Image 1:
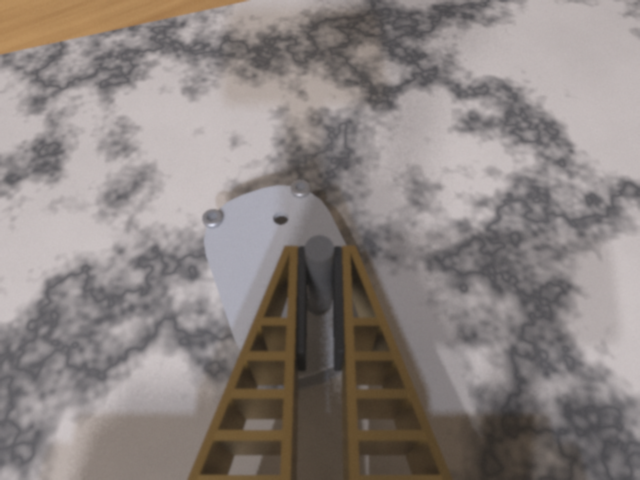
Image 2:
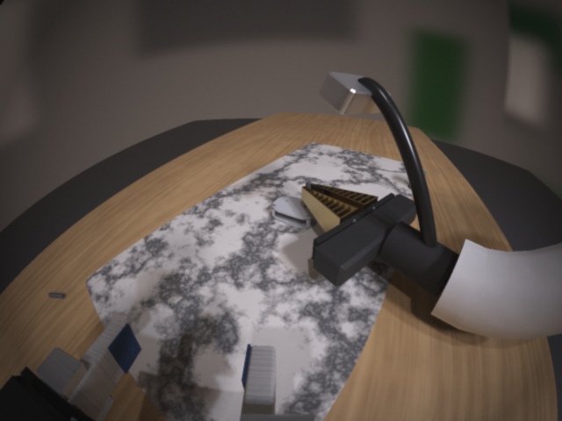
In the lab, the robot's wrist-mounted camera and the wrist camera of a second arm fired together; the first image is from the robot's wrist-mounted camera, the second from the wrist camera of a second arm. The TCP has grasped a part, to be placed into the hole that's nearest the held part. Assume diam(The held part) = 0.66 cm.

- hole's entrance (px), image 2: (306, 206)
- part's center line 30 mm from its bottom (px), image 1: (319, 254)
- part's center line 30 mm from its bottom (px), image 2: (308, 185)
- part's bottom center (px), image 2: (307, 205)
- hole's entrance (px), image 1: (317, 302)
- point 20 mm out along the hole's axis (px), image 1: (317, 272)
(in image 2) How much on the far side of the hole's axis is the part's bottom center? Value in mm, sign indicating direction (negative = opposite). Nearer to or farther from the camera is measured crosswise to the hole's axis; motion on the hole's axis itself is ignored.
0.6
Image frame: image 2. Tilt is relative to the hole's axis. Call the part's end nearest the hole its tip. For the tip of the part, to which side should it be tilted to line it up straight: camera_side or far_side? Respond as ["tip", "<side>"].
["tip", "camera_side"]
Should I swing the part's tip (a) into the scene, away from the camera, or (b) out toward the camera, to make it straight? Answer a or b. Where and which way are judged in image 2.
b
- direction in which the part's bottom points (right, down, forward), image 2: [0.01, 0.81, 0.59]
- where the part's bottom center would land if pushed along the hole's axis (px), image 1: (320, 302)
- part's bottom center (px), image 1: (320, 300)
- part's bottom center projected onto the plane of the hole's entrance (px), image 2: (306, 206)
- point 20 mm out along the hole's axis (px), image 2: (307, 193)
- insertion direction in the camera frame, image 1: [0.00, 0.49, 0.87]
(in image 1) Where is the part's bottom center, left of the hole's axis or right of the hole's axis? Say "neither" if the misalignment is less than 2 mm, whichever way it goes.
neither
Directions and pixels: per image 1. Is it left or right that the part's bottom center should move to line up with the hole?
left
